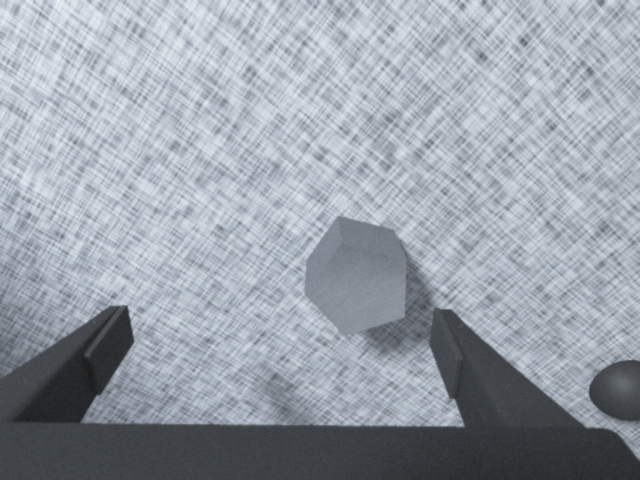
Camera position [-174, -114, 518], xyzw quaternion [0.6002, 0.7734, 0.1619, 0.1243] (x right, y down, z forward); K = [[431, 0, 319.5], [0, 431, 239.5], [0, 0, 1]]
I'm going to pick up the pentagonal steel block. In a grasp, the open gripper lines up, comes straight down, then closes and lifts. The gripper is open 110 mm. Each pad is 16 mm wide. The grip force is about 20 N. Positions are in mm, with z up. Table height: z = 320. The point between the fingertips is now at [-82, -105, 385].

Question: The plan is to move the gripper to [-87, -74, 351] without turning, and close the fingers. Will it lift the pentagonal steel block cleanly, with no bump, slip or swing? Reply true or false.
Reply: true
